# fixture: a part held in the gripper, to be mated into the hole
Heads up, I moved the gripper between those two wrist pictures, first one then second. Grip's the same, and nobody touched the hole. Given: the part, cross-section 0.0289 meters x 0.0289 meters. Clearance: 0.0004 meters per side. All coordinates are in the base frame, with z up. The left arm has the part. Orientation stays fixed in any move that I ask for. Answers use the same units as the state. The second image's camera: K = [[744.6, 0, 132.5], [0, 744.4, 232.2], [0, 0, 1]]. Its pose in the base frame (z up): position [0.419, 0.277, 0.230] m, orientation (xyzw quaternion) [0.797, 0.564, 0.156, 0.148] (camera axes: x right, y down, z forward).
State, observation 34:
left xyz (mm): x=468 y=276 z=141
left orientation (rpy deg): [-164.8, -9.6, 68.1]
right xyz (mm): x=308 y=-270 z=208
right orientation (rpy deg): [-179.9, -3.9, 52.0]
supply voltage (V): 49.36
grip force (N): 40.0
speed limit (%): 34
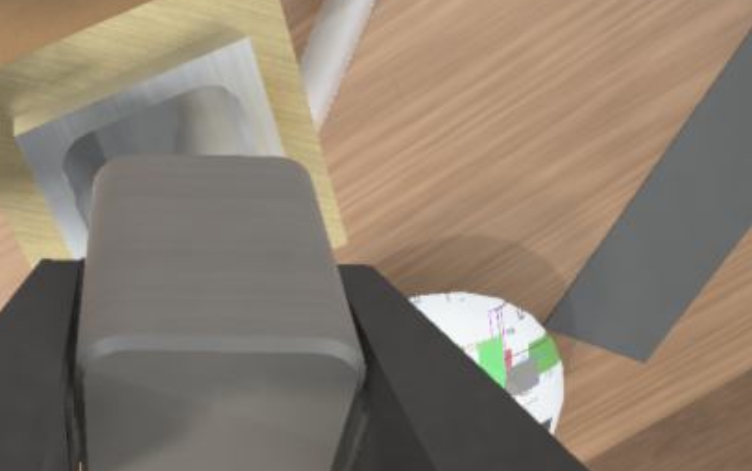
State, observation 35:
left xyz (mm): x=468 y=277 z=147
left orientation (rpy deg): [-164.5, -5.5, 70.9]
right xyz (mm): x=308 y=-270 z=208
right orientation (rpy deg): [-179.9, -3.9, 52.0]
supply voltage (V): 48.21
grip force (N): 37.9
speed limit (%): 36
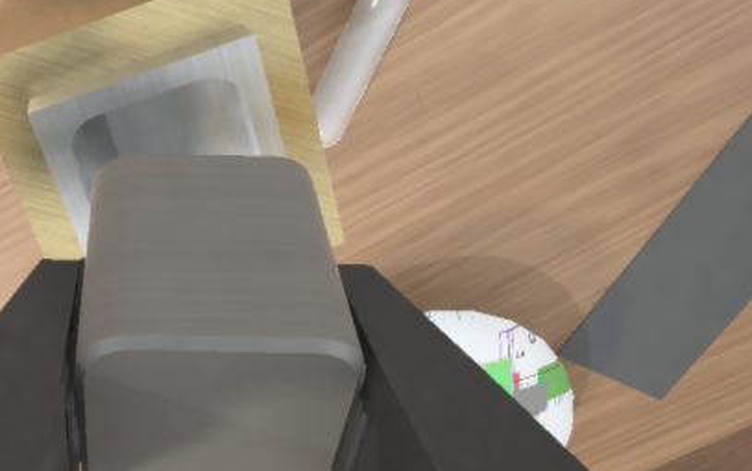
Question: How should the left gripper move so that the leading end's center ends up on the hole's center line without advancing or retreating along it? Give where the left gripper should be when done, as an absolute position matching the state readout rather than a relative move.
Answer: x=468 y=277 z=147
